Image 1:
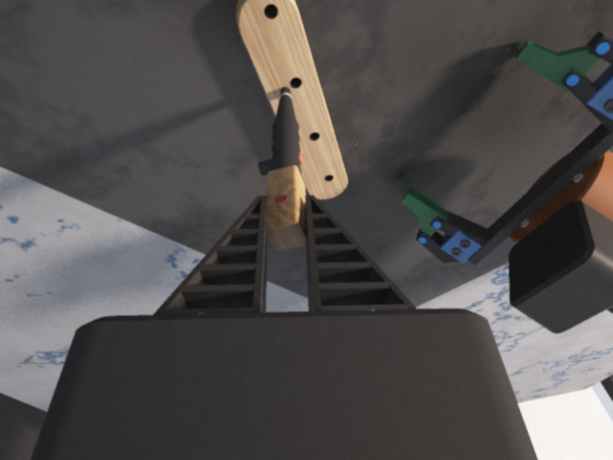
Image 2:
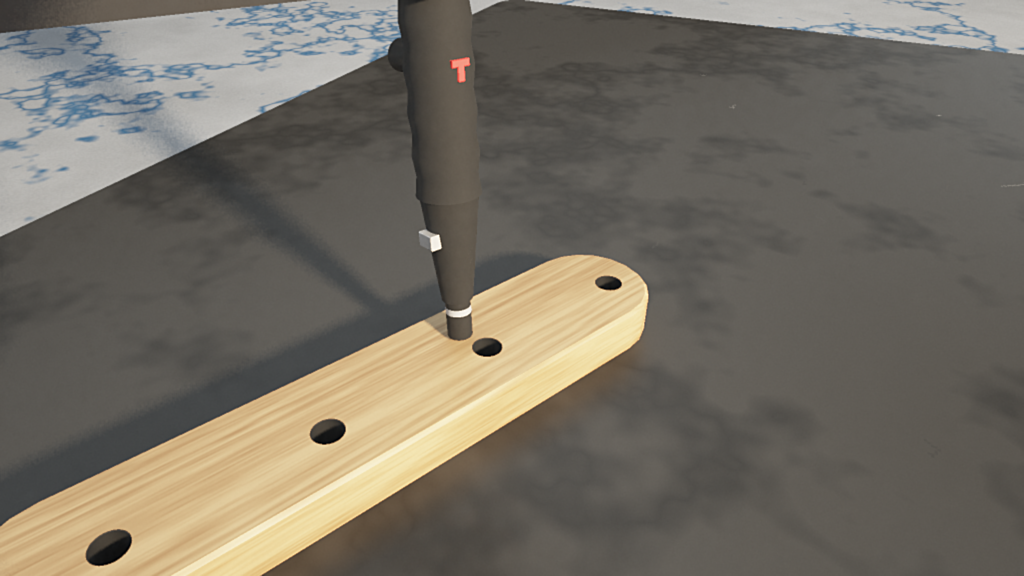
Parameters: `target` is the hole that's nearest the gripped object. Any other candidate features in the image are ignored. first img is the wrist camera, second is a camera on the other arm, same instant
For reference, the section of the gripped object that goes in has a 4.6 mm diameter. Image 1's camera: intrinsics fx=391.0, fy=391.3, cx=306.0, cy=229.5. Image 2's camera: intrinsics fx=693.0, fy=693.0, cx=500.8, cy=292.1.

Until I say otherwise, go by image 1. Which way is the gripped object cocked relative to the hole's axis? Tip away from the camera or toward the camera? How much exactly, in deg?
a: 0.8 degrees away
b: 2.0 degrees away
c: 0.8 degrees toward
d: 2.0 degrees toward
b

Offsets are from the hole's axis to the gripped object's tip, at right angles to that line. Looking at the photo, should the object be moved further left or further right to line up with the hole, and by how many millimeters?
Further right, 5 mm

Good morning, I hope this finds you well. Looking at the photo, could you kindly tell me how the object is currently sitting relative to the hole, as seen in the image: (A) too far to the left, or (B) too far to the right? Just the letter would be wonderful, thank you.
A

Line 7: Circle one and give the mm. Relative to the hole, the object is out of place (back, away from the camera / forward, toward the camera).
Back, away from the camera, 2 mm

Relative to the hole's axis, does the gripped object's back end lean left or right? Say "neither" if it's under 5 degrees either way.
Left
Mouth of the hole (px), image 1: (295, 83)
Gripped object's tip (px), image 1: (285, 91)
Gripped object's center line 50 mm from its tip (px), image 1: (286, 166)
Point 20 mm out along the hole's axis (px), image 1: (303, 109)
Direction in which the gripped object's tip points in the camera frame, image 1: [-0.04, -0.78, 0.63]
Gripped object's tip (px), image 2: (460, 334)
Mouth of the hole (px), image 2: (487, 347)
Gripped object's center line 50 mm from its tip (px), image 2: (437, 43)
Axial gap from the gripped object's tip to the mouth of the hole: 0 mm
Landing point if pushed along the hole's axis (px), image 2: (460, 336)
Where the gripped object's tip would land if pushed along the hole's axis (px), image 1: (285, 90)

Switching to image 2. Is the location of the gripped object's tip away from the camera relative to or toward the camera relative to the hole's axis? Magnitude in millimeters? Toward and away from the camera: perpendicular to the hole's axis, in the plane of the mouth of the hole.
Away, 3 mm

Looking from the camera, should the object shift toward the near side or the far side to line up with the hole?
Near side
